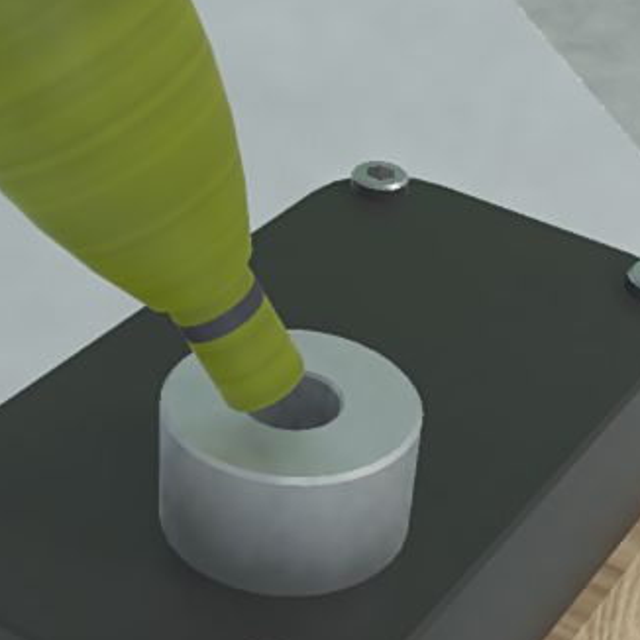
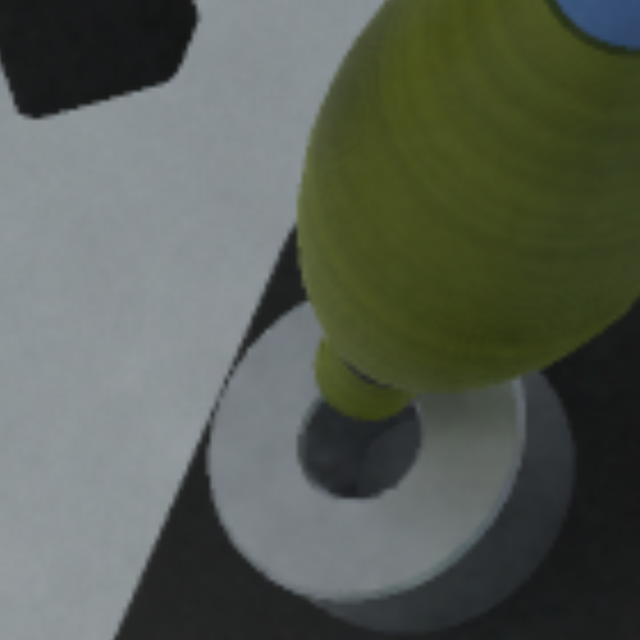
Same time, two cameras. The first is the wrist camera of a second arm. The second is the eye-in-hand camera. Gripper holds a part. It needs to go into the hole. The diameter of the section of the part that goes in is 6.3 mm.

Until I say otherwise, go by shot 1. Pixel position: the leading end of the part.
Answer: [266, 384]
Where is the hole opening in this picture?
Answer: [292, 398]
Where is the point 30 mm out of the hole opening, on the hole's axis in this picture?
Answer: [319, 9]
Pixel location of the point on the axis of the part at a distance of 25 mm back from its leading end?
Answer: [82, 83]
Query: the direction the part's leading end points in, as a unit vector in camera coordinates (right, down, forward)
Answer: [0.44, 0.74, 0.51]
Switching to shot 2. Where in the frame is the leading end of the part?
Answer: [367, 369]
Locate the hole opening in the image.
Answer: [359, 438]
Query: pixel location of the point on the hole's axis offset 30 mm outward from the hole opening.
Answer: [155, 288]
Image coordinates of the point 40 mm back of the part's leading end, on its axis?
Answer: [564, 71]
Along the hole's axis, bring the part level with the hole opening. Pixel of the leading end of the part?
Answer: [385, 383]
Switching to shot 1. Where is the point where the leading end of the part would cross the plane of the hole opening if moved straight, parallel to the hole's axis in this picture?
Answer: [264, 420]
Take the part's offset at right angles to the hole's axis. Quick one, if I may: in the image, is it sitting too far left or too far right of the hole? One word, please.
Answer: left
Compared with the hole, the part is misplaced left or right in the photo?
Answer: Left
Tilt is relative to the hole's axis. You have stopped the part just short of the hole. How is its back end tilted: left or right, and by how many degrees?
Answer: Left, 31°
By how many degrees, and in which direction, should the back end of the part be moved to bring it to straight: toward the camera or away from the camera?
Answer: 3°, toward the camera
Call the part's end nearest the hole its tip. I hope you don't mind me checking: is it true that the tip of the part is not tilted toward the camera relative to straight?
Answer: No
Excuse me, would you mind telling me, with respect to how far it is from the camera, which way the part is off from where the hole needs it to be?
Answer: Too near the camera
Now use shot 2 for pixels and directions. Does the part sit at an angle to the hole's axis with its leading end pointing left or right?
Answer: left
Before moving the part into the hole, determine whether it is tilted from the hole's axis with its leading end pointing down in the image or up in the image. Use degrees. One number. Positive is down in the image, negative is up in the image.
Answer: 0
